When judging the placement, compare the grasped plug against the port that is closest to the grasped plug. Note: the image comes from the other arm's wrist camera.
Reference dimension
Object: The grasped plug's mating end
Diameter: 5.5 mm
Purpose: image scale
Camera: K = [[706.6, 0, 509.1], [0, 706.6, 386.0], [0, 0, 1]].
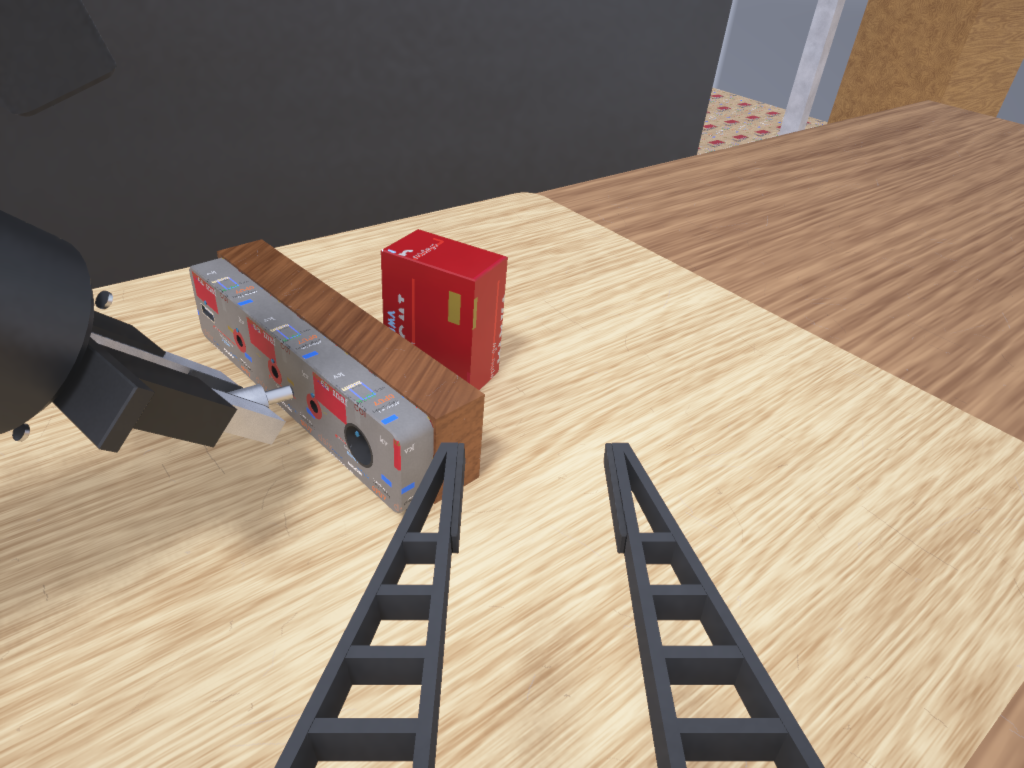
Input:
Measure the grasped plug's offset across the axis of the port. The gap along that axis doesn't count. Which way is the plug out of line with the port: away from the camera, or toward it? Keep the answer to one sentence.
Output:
It is out of line toward the camera.
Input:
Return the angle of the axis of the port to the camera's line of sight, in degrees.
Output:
68
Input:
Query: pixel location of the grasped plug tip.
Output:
(292, 391)
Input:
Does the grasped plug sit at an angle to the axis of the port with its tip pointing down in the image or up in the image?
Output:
down
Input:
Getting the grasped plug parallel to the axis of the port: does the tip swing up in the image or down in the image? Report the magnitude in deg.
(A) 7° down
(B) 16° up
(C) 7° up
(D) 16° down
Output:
C
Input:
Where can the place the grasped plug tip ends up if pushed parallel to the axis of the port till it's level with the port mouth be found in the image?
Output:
(310, 383)
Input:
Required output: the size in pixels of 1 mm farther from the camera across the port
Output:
1.0
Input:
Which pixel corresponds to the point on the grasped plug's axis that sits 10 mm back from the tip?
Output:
(266, 398)
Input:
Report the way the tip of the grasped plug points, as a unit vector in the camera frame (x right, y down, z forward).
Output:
[0.82, -0.27, 0.50]
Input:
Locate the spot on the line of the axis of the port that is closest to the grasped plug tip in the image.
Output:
(296, 414)
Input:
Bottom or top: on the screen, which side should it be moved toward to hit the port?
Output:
bottom
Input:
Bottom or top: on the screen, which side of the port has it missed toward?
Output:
top
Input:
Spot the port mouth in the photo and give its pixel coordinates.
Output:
(314, 406)
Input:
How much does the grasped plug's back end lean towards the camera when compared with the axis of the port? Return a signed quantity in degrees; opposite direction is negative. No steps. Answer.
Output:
-7
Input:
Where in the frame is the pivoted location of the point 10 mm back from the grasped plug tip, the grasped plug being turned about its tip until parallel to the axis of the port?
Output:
(268, 401)
